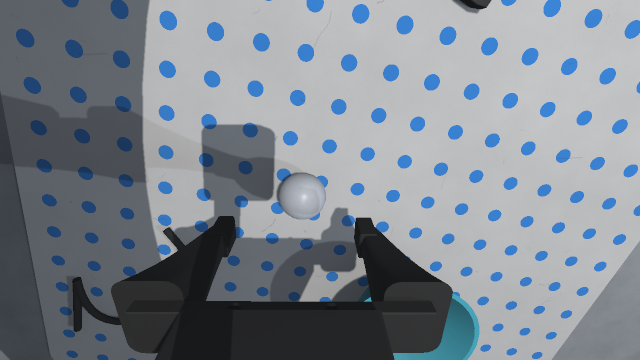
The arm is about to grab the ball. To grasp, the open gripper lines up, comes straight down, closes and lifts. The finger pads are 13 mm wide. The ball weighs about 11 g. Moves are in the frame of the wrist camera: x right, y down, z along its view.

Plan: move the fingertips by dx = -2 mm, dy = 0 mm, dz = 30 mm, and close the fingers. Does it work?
No.

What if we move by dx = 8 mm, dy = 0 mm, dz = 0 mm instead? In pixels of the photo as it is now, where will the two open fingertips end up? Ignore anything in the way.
[249, 227] and [368, 228]

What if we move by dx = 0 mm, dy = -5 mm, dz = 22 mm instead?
[245, 214] and [350, 215]

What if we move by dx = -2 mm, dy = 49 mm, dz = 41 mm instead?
[249, 286] and [345, 286]
